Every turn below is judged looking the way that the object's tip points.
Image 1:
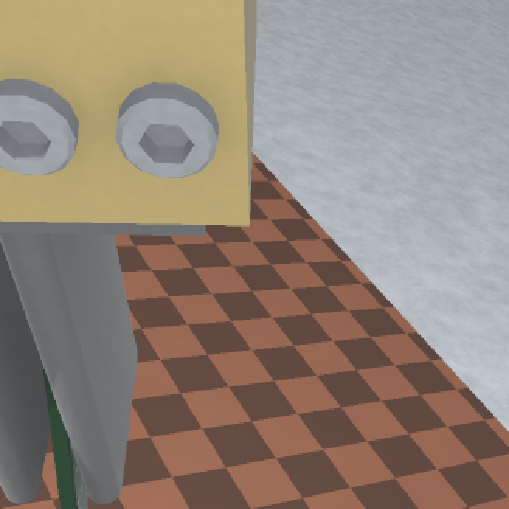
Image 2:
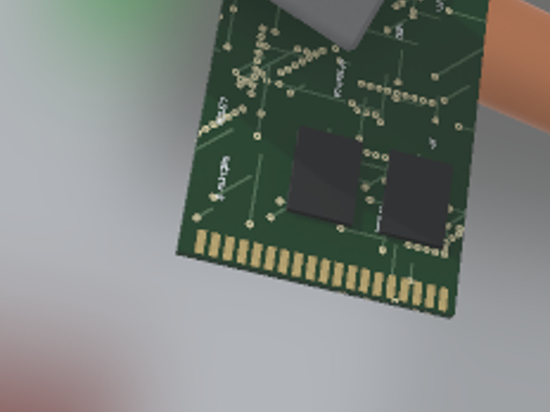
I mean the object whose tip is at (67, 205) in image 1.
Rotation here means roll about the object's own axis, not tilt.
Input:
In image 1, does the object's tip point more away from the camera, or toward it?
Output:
Away

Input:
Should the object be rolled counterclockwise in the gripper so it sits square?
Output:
Yes
